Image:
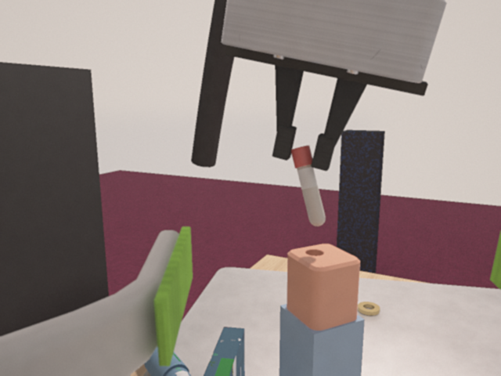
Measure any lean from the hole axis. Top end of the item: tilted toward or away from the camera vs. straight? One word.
away

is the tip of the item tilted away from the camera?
no

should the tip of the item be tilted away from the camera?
yes

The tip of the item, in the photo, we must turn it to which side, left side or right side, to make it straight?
left

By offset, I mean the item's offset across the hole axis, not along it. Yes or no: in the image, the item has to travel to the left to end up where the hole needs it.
Yes

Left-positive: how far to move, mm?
2.0 mm

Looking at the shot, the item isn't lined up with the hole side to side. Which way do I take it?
Left
